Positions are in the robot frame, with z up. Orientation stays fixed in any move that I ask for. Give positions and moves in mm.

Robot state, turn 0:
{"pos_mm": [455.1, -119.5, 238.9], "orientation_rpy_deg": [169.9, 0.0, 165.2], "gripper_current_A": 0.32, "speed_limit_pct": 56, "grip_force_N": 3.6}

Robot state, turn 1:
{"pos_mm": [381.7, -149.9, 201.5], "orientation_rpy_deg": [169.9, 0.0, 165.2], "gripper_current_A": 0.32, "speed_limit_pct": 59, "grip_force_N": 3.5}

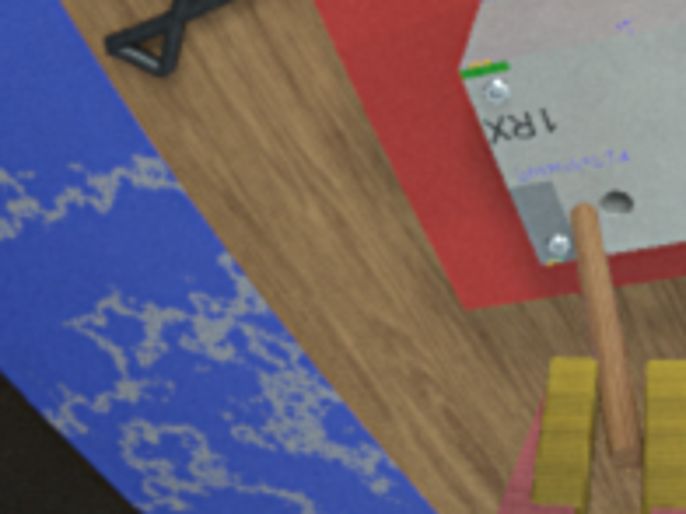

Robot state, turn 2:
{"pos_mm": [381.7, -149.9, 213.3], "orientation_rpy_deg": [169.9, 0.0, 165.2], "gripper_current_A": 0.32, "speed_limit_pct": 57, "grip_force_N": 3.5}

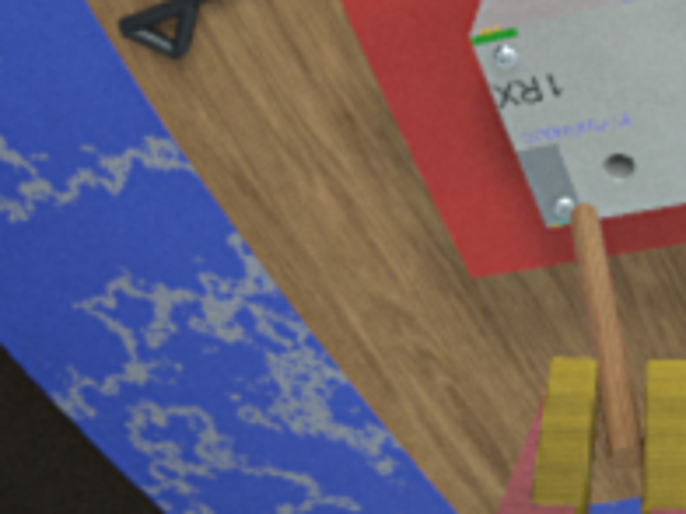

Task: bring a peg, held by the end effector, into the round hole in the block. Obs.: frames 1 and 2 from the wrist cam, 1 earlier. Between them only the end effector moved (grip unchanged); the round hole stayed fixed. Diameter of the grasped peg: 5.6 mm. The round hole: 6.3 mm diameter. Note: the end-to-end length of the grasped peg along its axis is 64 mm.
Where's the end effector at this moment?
[381.7, -149.9, 213.3]
